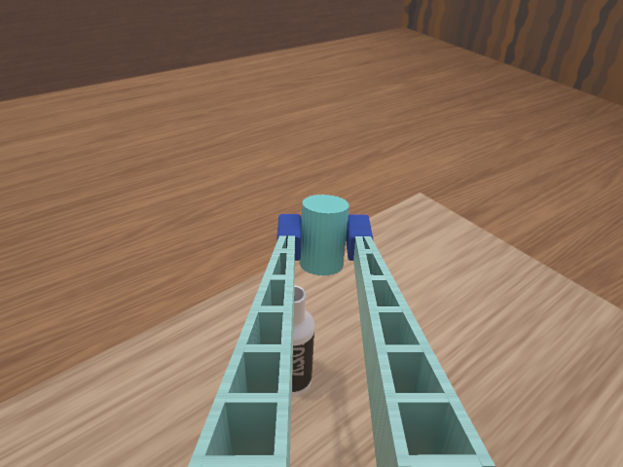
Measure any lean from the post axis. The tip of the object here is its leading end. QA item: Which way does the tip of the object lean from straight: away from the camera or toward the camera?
The tip leans 12° toward the camera.
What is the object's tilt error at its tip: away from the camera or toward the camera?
The tip is off by 12° toward the camera.
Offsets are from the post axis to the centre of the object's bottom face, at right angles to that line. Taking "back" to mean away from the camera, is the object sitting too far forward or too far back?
too far forward
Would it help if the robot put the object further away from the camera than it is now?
Yes
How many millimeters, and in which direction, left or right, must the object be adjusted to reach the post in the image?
11 mm, left
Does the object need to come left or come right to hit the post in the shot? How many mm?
Left, 11 mm
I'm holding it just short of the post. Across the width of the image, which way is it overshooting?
To the right.
